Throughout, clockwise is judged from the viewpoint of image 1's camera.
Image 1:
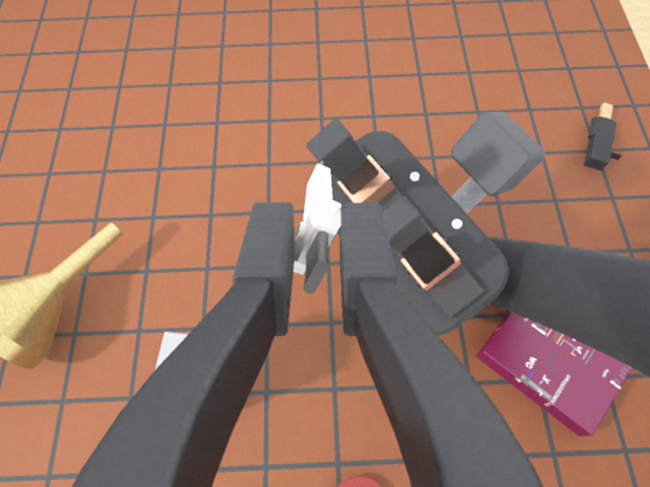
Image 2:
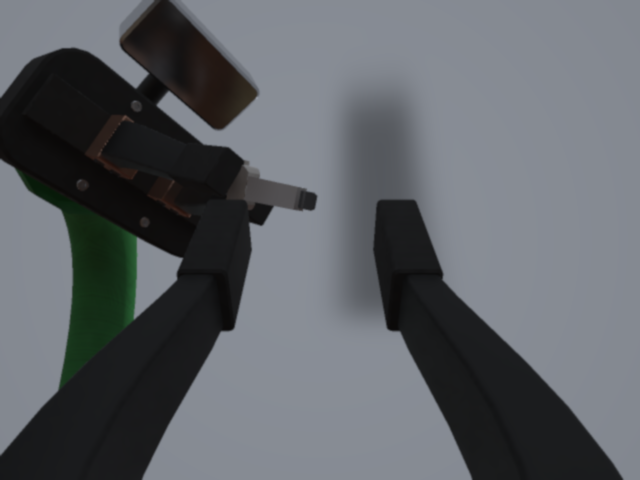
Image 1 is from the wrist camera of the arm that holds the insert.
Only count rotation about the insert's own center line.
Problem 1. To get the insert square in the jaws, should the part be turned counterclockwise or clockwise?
counterclockwise

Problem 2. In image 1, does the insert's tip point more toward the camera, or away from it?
away
